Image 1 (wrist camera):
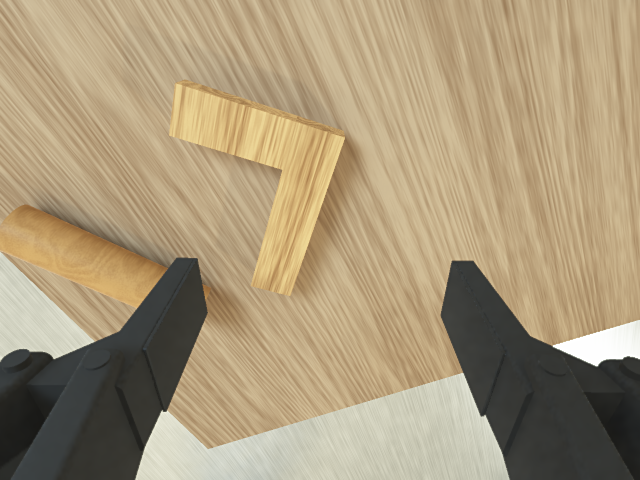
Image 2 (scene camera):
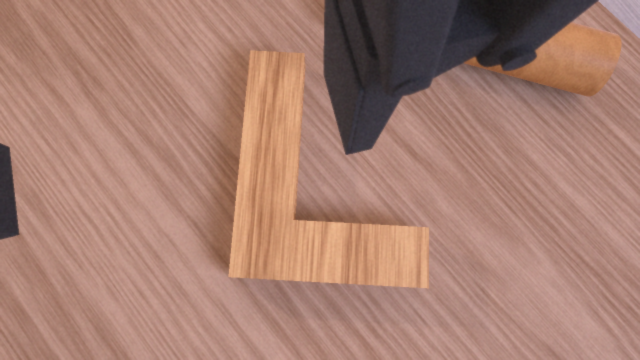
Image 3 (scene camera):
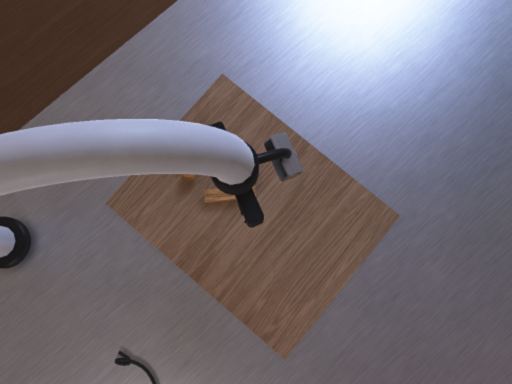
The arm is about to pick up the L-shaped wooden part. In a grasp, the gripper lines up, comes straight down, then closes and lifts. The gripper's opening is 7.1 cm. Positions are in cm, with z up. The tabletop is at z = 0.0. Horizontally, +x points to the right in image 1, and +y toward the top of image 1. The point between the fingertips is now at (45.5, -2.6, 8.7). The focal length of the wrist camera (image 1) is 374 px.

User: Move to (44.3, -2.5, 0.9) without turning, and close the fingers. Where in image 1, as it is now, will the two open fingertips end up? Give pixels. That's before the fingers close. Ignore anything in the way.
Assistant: (223, 186) and (373, 187)

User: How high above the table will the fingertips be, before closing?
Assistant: 0.9 cm

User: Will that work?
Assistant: Yes
